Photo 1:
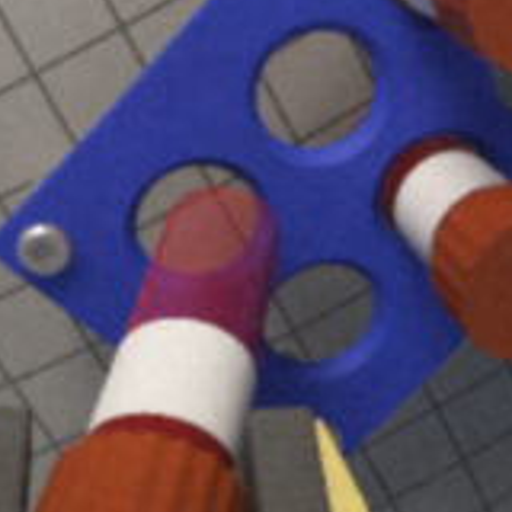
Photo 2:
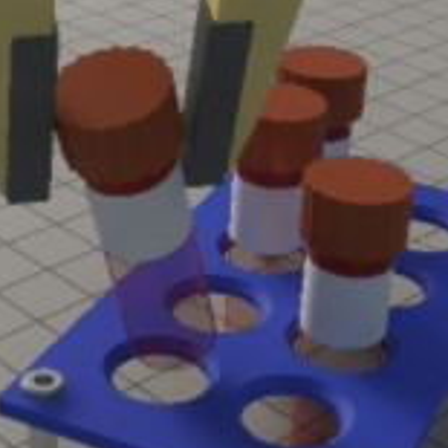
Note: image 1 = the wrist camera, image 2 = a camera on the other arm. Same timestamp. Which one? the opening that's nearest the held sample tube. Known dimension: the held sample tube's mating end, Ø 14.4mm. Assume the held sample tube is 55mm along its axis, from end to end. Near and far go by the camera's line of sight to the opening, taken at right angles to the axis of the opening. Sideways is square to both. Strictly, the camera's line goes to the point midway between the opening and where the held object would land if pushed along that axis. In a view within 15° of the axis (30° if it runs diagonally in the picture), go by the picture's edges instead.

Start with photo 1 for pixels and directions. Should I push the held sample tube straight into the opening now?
Not yet. Swing the held sample tube's rear end 19.5° to the right and 6.9° toward the viewer, pivoting on its tip. Move the held sample tube 2.8 mm to the left. Then push it straight in.
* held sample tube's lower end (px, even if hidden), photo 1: (223, 229)
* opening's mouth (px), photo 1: (199, 227)
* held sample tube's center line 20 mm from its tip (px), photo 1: (196, 330)
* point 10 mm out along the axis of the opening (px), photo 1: (210, 258)
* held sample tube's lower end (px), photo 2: (174, 340)
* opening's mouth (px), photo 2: (160, 367)
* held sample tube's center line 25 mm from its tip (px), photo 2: (147, 234)
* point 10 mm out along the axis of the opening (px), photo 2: (163, 315)
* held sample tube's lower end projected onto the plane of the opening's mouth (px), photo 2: (173, 361)
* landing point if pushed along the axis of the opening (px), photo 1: (219, 217)

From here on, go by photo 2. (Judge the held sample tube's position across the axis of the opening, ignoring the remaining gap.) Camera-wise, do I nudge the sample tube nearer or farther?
nearer

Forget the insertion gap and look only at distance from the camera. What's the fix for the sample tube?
Move it toward the camera.
